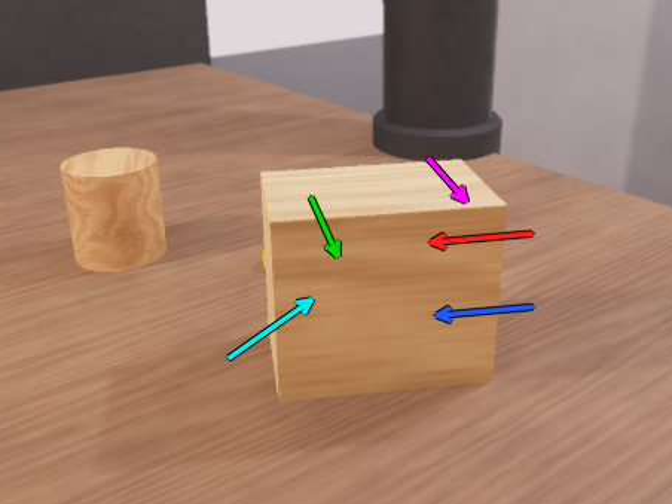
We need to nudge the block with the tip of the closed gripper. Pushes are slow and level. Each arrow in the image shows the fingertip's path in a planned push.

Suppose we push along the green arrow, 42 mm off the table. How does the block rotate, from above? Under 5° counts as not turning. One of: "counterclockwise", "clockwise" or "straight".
counterclockwise
